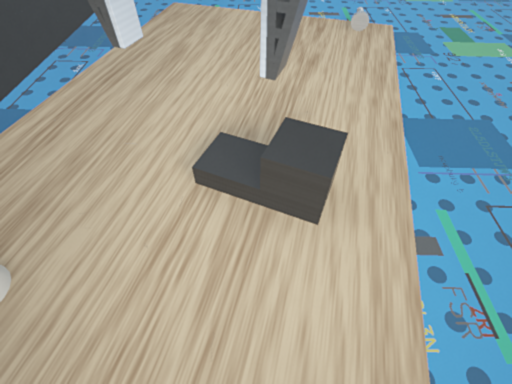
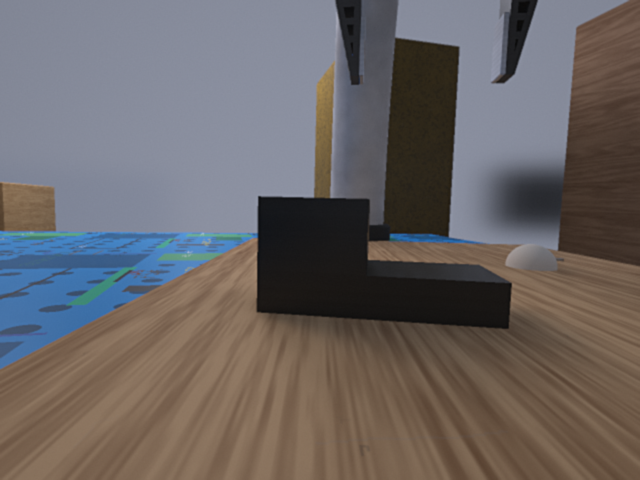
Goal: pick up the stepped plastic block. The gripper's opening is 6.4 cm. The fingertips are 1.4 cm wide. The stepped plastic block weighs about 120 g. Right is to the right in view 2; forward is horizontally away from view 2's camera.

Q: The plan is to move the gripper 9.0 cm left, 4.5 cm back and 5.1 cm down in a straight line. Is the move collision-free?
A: Yes
